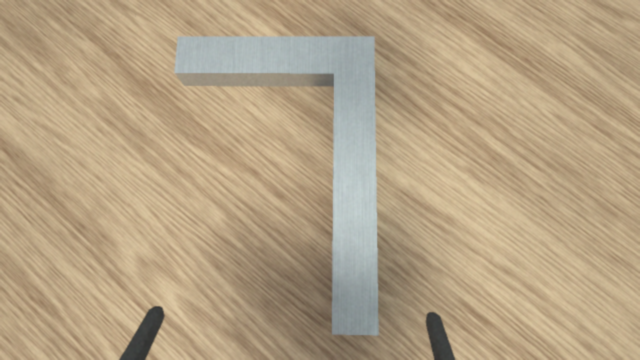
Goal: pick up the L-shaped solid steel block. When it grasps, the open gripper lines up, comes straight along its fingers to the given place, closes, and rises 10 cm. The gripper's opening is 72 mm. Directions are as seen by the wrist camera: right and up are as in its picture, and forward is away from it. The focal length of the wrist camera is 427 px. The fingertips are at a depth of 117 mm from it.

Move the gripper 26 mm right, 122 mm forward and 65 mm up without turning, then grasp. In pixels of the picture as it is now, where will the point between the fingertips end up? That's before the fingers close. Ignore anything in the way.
(353, 130)

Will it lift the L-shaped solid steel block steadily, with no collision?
Yes
